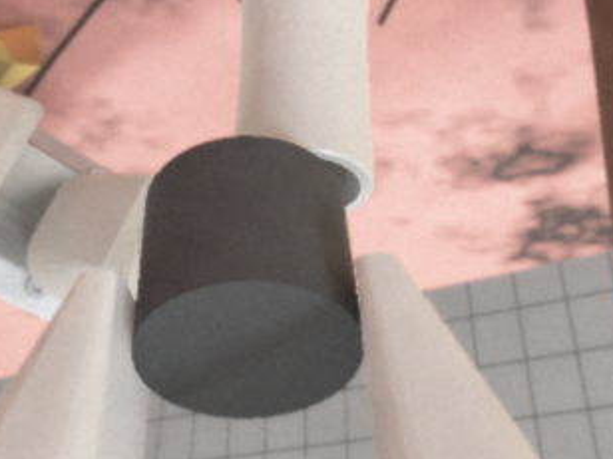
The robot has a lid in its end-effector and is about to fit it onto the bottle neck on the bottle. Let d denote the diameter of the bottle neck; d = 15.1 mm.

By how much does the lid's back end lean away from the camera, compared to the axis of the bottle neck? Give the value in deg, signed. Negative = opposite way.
-12.8
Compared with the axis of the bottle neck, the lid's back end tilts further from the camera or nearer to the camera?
nearer
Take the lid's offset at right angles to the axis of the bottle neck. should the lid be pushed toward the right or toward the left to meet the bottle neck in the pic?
toward the right
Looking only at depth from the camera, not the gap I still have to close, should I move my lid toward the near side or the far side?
Toward the far side.
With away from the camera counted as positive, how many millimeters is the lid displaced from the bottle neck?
-2.5 mm
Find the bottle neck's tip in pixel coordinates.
(302, 187)
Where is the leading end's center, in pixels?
(244, 204)
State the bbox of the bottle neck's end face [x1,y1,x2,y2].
[231, 149, 373, 220]
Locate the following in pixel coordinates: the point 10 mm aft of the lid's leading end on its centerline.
(246, 290)
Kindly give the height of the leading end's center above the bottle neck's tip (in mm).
3.6 mm
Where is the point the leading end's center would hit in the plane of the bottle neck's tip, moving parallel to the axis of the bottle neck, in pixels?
(246, 172)
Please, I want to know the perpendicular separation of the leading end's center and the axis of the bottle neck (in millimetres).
6.4 mm
